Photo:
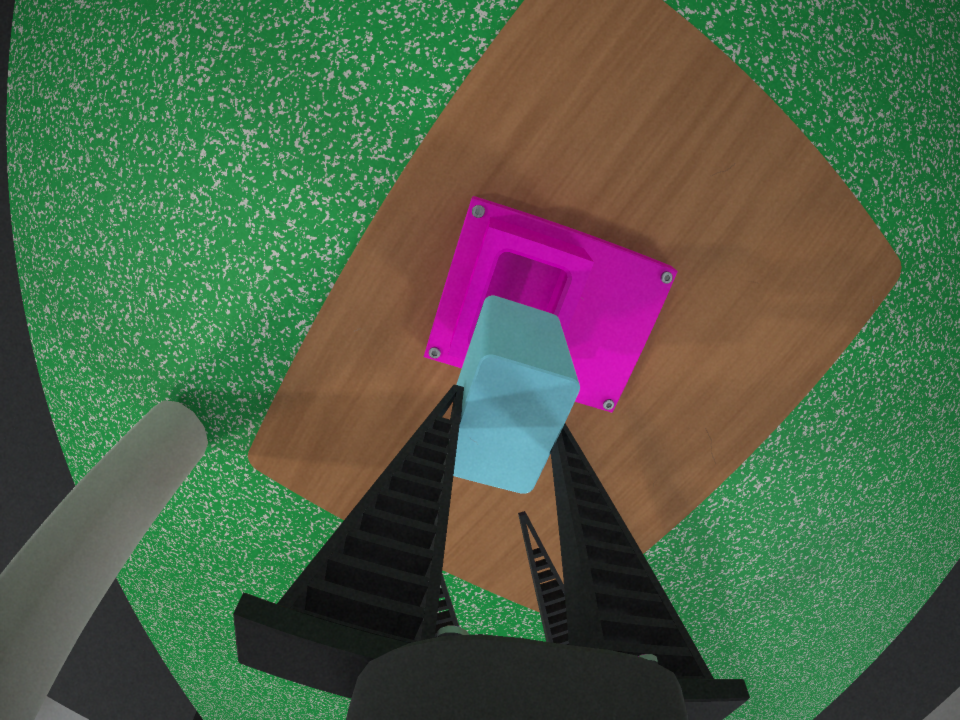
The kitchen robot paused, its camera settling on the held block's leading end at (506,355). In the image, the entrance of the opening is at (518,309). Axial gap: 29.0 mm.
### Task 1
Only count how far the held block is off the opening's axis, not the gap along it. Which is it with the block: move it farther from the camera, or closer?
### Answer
Move it closer to the camera, 10.8 mm.

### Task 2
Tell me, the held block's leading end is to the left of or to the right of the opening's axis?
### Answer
Left

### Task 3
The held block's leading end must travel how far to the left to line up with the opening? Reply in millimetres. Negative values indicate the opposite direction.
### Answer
-7.2

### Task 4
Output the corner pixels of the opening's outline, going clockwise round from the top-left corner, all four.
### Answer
(501,250), (570,273), (534,364), (469,344)

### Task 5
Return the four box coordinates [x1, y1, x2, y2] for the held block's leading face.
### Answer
[455, 294, 560, 410]

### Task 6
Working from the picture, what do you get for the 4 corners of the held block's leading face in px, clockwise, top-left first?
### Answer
(487,294), (560,317), (522,410), (455,390)

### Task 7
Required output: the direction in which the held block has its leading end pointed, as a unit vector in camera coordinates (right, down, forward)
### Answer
[0.03, -0.42, 0.90]

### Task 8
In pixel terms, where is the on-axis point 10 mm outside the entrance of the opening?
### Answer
(519,316)

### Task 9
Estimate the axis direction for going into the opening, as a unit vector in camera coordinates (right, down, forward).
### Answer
[0.04, -0.42, 0.91]

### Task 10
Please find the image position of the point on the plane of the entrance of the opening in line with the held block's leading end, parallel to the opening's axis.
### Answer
(505,331)
